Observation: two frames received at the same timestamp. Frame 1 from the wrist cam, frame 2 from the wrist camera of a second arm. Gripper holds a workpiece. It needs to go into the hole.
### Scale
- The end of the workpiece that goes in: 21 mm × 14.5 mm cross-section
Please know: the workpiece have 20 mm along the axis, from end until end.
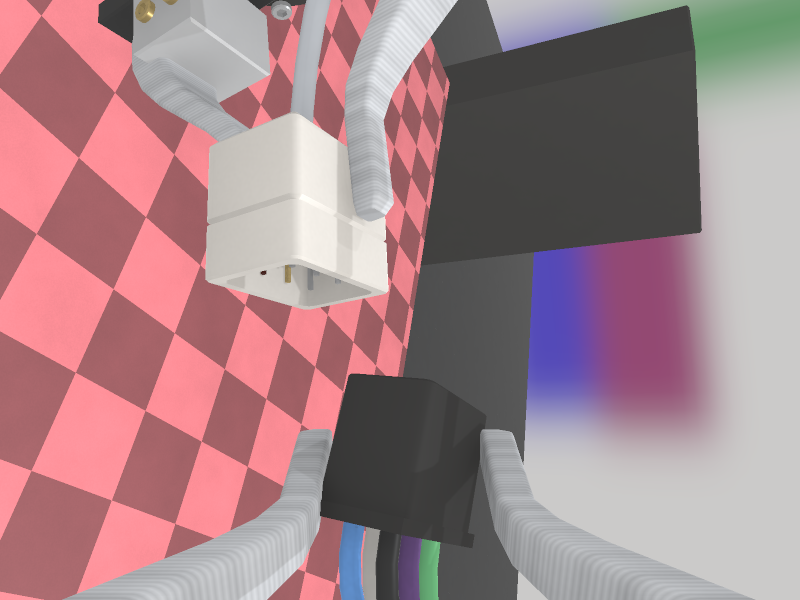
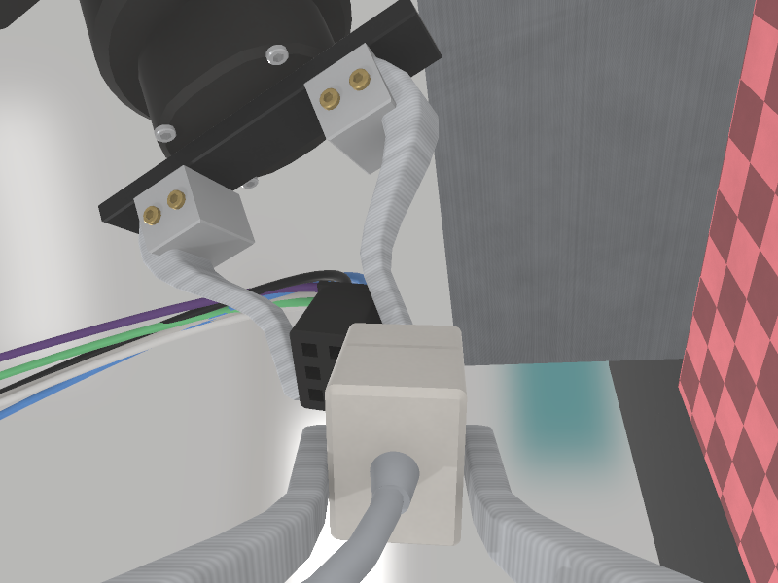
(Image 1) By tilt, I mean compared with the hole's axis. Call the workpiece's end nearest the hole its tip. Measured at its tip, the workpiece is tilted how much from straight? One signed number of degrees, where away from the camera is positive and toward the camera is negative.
+4°
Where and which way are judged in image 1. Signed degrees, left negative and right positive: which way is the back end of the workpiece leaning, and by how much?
-15°
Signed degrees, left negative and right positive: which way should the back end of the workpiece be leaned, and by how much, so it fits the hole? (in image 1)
+15°
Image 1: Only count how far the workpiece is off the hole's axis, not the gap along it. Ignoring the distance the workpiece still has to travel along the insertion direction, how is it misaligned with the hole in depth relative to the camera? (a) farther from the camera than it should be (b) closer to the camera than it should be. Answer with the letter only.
b
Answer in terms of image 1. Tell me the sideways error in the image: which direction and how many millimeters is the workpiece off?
Right, 18.4 mm
